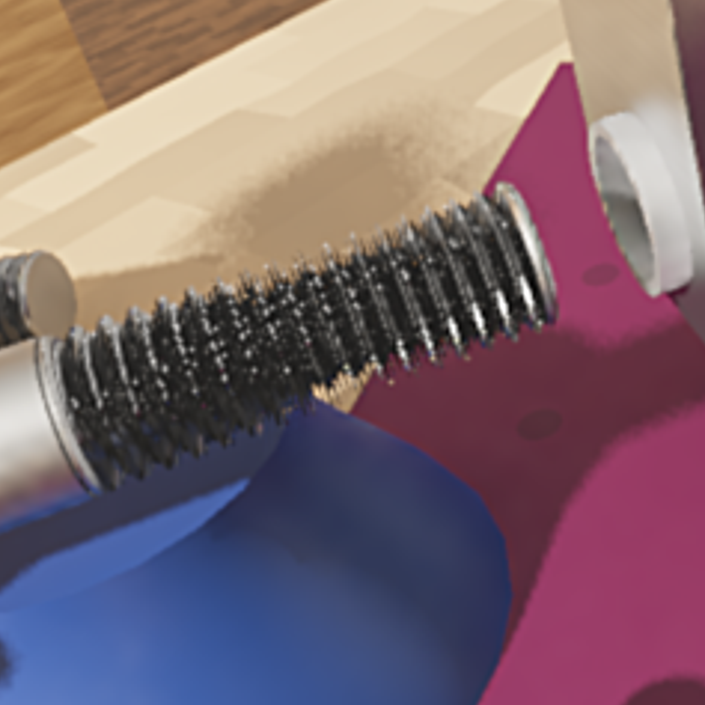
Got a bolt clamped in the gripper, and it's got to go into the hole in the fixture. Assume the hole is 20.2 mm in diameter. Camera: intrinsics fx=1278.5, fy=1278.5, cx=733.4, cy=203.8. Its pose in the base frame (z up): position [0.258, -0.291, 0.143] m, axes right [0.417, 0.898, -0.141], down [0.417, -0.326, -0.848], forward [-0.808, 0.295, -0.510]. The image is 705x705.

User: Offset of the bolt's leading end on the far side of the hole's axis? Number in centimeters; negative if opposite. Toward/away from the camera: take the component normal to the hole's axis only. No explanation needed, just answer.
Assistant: 0.0
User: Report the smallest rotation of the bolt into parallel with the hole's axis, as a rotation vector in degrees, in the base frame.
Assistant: [0, 0, 0]
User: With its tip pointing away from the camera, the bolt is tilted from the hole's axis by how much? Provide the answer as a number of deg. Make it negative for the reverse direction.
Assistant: 0
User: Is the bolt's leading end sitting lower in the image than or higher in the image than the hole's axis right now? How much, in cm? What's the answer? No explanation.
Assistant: 0.1 cm lower
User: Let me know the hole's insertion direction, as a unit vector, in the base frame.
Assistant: [0.00, 1.00, 0.00]
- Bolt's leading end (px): (532, 252)
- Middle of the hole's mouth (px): (623, 209)
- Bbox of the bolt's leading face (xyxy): [507, 185, 559, 319]
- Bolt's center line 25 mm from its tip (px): (338, 321)
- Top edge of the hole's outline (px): (597, 136)
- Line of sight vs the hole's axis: 78°
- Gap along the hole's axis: 1.3 cm
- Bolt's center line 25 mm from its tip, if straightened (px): (338, 322)
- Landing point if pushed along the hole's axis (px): (627, 218)
